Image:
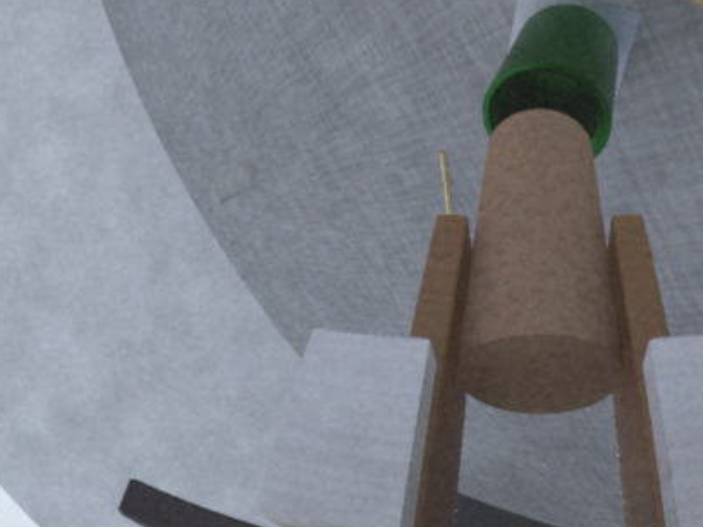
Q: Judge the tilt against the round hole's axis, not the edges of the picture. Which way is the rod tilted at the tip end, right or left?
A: Left
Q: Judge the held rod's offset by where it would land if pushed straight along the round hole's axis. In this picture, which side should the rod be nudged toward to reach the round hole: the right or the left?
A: It should be nudged toward the left.
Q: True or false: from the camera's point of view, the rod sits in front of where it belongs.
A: False
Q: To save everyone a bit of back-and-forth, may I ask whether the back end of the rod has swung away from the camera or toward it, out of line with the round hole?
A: Toward
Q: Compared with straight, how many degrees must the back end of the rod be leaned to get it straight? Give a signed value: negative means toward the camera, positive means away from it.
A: +5°
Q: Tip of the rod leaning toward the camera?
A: No
